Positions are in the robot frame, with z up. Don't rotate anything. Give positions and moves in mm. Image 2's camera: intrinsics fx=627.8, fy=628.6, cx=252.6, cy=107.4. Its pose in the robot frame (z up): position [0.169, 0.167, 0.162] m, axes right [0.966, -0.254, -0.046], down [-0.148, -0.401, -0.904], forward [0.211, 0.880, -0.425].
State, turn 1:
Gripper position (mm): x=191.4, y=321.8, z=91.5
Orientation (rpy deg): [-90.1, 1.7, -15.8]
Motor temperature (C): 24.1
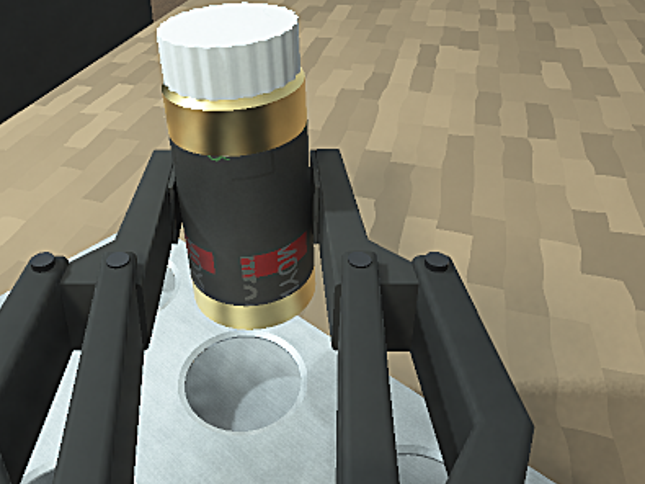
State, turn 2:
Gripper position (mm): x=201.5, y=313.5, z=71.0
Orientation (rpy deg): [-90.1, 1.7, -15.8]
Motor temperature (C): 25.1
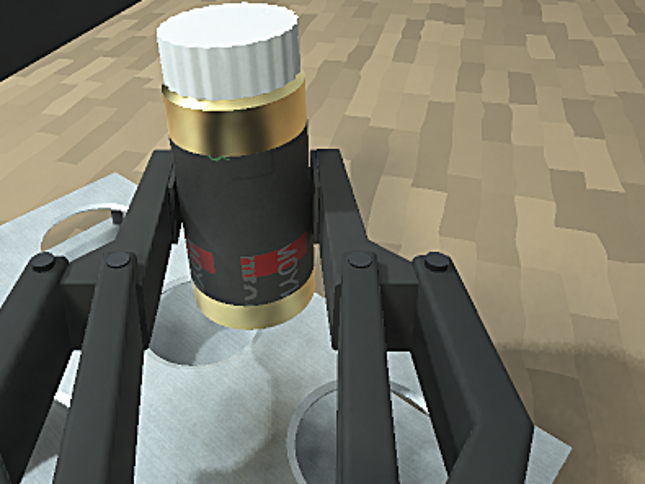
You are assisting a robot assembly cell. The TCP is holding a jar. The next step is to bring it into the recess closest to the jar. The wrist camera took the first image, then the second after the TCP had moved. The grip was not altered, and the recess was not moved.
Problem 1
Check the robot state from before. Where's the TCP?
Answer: x=201.5, y=313.5, z=71.0

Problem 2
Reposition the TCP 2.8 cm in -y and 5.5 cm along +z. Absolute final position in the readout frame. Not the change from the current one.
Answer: x=201.5, y=285.5, z=126.0

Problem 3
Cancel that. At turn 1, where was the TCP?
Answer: x=191.4, y=321.8, z=91.5

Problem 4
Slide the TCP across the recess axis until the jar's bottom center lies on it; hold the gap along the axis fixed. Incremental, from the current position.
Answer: x=-14.6, y=13.4, z=0.0
